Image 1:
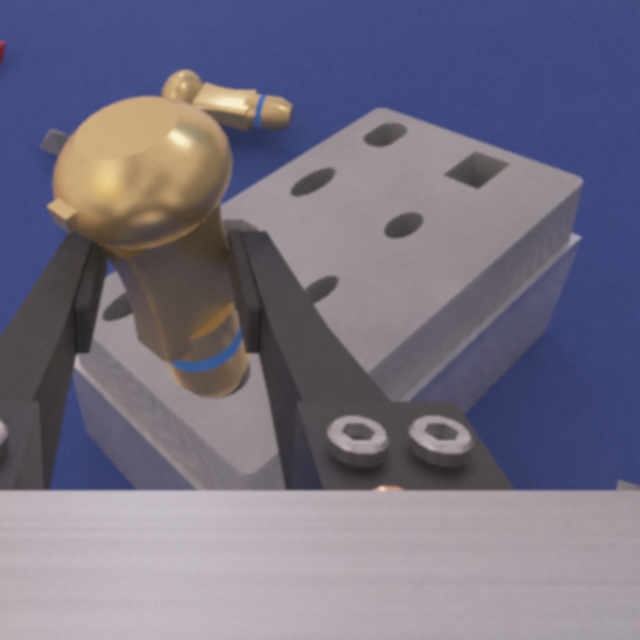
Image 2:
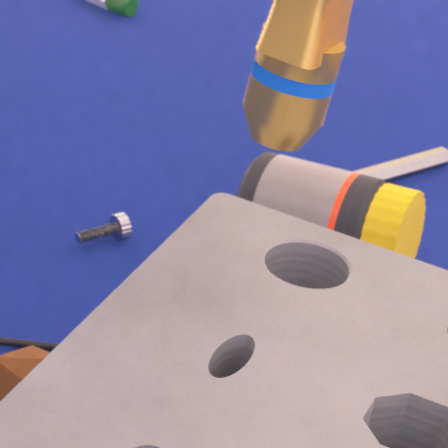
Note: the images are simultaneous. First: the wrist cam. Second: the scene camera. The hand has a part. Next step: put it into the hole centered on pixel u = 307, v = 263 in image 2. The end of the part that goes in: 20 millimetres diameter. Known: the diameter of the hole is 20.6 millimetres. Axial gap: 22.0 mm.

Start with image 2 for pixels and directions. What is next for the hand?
Swing the part's rear end 5° left and 6° to the near side, pivoting on its tip. Move the part 13 mm right and 17 mm to the near side. Then push it straight in.
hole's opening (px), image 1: [215, 368]
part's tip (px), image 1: [215, 376]
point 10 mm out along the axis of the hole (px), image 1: [212, 345]
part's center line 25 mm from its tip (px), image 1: [192, 310]
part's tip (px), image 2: [275, 139]
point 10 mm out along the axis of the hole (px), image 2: [314, 227]
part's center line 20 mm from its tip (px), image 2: [297, 62]
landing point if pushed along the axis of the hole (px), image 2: [261, 217]
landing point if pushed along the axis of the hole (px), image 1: [223, 431]

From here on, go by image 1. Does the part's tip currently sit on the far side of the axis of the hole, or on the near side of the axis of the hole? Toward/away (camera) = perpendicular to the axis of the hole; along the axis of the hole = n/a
near side

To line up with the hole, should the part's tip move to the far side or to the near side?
far side

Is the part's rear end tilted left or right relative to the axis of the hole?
left

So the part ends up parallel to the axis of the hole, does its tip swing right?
no
